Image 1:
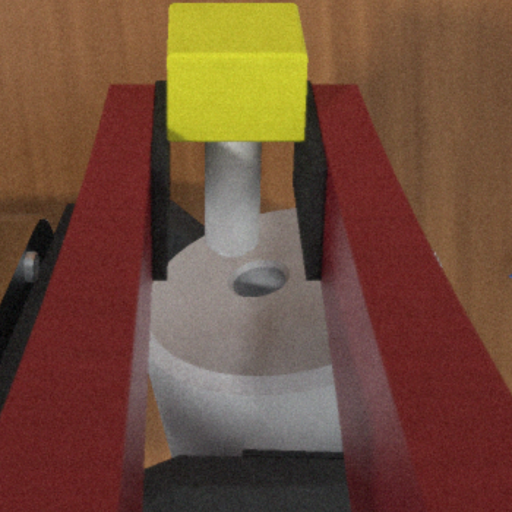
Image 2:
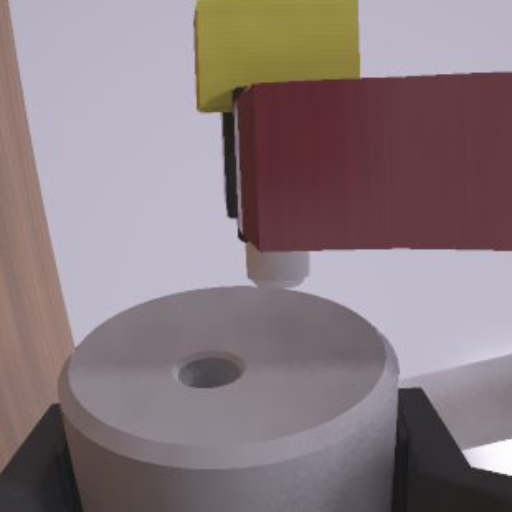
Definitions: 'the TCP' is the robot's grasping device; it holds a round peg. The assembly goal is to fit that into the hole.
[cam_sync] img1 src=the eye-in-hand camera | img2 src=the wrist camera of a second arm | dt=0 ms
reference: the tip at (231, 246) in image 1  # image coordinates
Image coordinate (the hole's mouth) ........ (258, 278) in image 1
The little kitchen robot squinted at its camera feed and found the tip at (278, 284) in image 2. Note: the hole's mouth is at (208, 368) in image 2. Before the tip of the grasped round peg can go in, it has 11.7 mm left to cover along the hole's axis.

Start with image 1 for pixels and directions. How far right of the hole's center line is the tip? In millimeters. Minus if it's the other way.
-2.7
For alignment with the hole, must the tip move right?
Yes
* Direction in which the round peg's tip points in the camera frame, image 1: [0.00, 0.89, 0.45]
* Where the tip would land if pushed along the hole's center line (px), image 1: (247, 316)
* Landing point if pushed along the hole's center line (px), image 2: (281, 369)
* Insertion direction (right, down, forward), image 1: [0.20, 0.88, 0.43]
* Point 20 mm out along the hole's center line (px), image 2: (197, 217)
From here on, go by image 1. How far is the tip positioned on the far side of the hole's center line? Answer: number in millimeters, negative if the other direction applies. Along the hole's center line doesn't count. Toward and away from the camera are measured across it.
-8.8
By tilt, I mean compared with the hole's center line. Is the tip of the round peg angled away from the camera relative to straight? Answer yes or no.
yes
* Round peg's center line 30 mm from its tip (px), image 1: (235, 44)
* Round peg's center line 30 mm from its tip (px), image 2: (269, 25)
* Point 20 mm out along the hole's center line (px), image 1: (232, 160)
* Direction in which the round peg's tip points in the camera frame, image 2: [0.03, 0.96, 0.26]
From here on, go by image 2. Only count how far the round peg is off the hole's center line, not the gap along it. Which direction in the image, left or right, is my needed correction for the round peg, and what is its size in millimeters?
Left, 9.1 mm
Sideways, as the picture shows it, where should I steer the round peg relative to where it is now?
Further left
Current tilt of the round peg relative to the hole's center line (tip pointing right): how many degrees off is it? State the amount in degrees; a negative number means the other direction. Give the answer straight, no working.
0
